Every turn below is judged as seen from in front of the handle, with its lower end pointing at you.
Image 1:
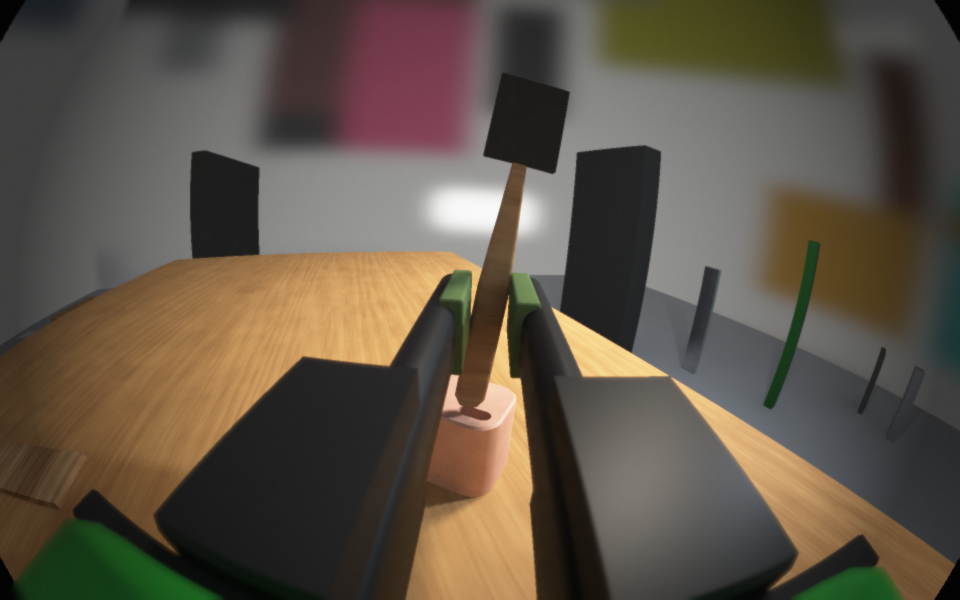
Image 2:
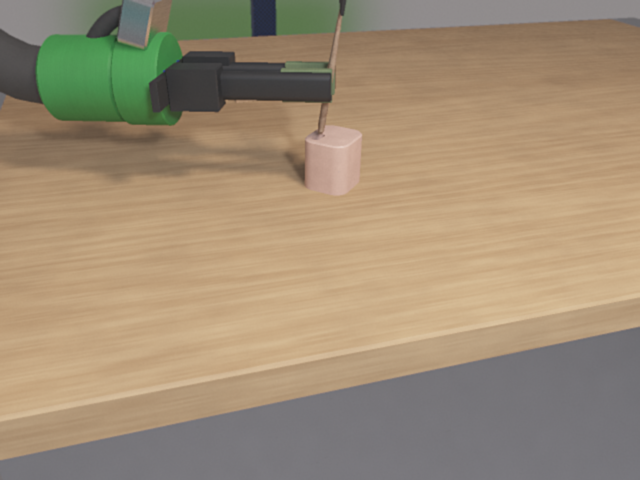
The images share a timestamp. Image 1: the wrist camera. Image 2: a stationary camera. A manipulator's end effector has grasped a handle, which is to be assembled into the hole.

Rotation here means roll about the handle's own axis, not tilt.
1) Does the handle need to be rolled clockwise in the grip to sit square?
No
